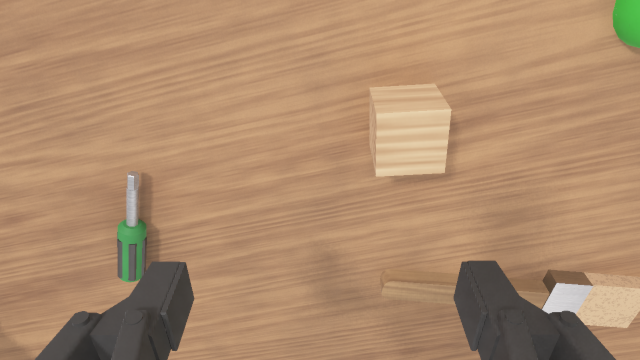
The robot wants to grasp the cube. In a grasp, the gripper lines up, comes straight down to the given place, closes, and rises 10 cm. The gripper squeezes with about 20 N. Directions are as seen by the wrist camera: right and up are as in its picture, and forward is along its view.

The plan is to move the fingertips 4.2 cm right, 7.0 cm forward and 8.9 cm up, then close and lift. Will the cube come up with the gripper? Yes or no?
No

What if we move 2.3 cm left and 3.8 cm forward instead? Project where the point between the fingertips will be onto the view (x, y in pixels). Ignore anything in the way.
[269, 259]

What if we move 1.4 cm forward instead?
[323, 271]
